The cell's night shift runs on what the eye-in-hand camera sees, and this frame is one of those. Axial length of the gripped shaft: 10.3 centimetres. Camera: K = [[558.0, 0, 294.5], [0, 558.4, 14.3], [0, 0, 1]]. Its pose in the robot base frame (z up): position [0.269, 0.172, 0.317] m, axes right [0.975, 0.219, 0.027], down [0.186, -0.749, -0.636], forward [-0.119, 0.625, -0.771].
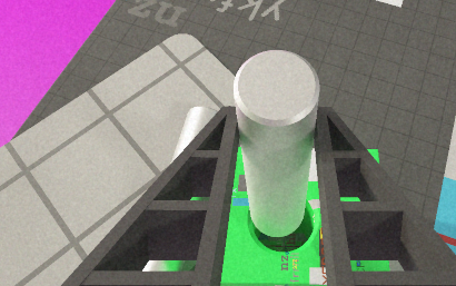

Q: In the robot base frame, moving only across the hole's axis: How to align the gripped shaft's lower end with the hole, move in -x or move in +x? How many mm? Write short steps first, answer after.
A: Move right ≈ 2.5 mm, along [0.98, 0.22, 0.00]
Move away from the camera ≈ 1.5 mm, along [-0.22, 0.98, 0.00]
x: 2.5 × 0.98 + 1.5 × -0.22 = 2.1 mm
Answer: 2.1 mm +x

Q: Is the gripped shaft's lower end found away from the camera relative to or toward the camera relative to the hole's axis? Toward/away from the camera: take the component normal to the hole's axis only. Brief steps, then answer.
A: Tip at (277, 209), hole at (283, 217)
Gap along the axis ≈ 13.3 mm
Pushed straight in, it lands at (277, 221)
Its miss has a component of 3.5 px toward the camera
Scale that way ≈ 2.4 px/mm
Offset = 3.5 / 2.4 = 1.5 mm
Answer: Toward

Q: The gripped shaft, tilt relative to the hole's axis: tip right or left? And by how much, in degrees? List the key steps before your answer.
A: Tip at (277, 209)
50 mm back along its center line: (277, 163)
If it were straight, that would be at (277, 154)
The difference has a component of 0.5 px left
At about 3.05 px/mm, that's 0.5 / 3.05 = 0.2 mm
Its upper end leans asin(0.2 / 50) = 0° that way
Answer: 0°

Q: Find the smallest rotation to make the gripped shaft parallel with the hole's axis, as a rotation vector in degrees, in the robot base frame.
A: [-4, -1, 0]

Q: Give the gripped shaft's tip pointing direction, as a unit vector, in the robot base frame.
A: [-0.01, 0.06, -1.00]

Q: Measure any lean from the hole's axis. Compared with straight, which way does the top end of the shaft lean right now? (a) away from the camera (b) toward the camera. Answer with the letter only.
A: b

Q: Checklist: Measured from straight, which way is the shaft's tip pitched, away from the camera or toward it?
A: The tip is pitched 4° away from the camera.

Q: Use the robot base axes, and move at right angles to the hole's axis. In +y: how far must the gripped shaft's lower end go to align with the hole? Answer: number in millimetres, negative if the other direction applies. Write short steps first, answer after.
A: Move right ≈ 2.5 mm, along [0.98, 0.22, 0.00]
Move away from the camera ≈ 1.5 mm, along [-0.22, 0.98, 0.00]
y: 2.5 × 0.22 + 1.5 × 0.98 = 2.0 mm
Answer: 2.0

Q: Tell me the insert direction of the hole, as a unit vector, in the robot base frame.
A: [0.00, 0.00, -1.00]

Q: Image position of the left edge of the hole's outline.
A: (252, 217)

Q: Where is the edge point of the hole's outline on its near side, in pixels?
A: (282, 250)

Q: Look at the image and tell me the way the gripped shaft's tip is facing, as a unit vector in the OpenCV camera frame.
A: [-0.02, 0.58, 0.81]
